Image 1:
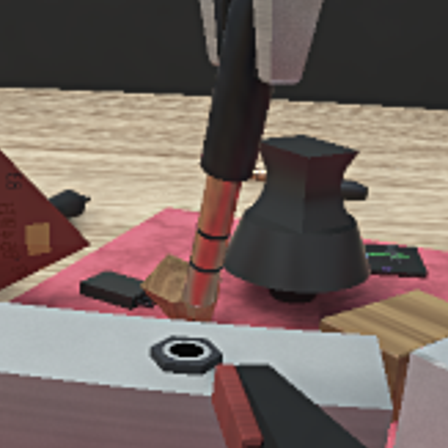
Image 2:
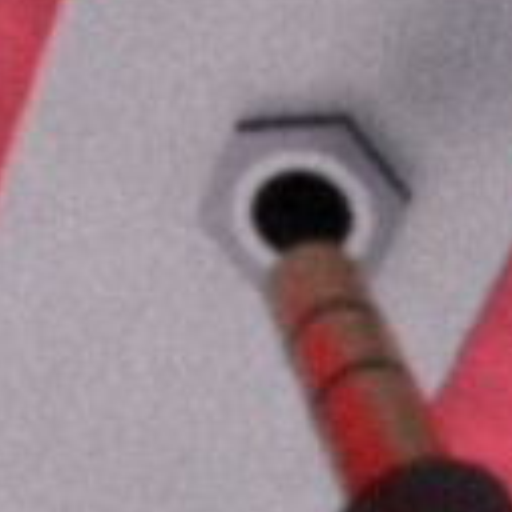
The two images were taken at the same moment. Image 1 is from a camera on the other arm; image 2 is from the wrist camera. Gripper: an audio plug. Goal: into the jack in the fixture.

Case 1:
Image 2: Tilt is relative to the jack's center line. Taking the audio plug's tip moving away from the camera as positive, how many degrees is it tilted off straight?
6.3°
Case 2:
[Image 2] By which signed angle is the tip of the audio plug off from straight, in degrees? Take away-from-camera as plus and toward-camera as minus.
+6.3°
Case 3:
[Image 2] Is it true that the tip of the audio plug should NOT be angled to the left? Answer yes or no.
yes
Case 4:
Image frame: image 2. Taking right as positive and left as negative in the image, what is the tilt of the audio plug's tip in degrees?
-16.4°
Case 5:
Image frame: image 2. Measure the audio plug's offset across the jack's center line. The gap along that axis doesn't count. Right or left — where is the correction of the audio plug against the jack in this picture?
Left
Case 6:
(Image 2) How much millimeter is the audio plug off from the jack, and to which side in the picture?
1.7 mm to the right
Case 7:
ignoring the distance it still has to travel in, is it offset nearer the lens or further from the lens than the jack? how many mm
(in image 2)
nearer the lens, 1.4 mm
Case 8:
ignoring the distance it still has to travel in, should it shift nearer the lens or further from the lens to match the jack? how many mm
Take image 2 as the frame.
further from the lens, 1.4 mm
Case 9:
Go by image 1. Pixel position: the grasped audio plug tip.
(197, 300)
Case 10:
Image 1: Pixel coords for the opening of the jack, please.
(186, 350)
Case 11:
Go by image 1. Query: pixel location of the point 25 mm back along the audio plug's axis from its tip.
(221, 191)
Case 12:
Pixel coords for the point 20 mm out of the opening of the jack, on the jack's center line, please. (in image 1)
(192, 256)
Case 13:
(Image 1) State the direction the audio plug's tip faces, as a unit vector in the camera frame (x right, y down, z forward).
[-0.11, 0.85, 0.51]
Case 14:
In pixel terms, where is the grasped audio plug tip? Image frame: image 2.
(311, 283)
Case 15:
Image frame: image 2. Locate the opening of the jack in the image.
(302, 215)
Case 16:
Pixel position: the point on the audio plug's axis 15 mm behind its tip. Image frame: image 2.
(362, 396)
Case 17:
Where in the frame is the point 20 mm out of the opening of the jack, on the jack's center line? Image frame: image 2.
(261, 361)
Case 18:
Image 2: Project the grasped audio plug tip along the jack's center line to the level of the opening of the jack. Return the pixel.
(331, 204)
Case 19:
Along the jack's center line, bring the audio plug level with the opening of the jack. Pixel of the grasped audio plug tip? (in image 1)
(194, 354)
